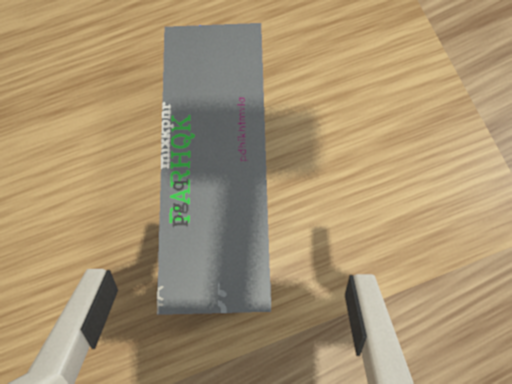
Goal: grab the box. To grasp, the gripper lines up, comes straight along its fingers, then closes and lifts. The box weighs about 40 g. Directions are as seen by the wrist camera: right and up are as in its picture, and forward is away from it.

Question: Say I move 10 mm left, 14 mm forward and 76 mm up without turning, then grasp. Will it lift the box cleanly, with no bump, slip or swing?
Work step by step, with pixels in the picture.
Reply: Open fingertips: (102, 41) and (306, 42)
Their height above the table: 67 mm
Way in: clear.
Between the pads: nothing. They close 45 mm to the side of it.
Answer: No

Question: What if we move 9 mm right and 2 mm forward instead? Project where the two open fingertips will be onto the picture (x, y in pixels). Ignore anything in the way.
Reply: (147, 278) and (375, 282)

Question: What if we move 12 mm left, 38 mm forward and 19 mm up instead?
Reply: (122, 209) and (291, 211)
